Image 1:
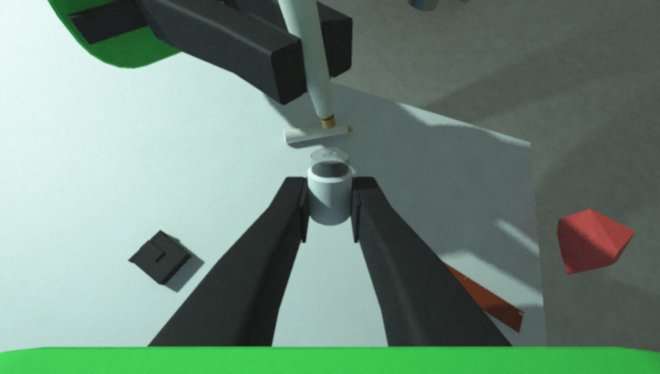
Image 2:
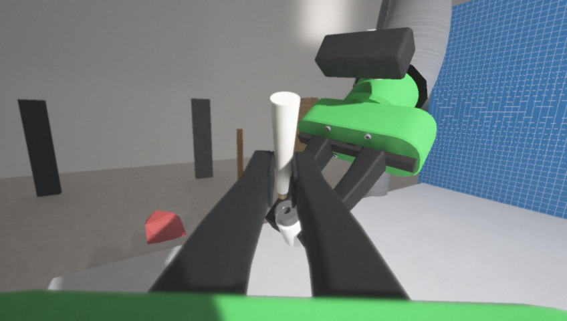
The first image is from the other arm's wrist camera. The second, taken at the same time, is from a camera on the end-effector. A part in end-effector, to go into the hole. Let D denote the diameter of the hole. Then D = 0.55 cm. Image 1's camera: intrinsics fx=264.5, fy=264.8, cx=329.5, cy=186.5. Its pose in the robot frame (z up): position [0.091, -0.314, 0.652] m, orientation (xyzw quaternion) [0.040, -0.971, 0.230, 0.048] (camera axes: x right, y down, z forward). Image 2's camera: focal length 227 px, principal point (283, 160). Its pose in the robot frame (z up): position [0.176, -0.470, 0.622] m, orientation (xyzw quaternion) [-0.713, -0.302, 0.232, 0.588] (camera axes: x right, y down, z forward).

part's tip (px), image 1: (329, 125)
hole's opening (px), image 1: (330, 154)
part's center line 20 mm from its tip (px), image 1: (315, 70)
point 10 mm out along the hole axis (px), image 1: (330, 130)
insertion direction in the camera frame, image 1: [0.00, 0.86, 0.52]
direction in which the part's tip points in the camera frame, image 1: [0.23, 0.73, 0.65]
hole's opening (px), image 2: (286, 210)
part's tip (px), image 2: (282, 196)
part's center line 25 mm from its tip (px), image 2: (283, 164)
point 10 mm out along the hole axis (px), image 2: (281, 200)
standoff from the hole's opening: 12.4 mm
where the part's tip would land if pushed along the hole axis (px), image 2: (287, 208)
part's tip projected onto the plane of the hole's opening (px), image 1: (329, 156)
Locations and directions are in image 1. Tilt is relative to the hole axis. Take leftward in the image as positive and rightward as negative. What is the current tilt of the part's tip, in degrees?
-13°
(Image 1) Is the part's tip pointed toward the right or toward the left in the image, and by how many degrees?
Toward the right, 13°
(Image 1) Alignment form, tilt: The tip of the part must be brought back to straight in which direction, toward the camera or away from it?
The tip must be brought back 10° toward the camera.
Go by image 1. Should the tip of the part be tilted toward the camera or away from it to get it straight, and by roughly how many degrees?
Toward the camera, 10°
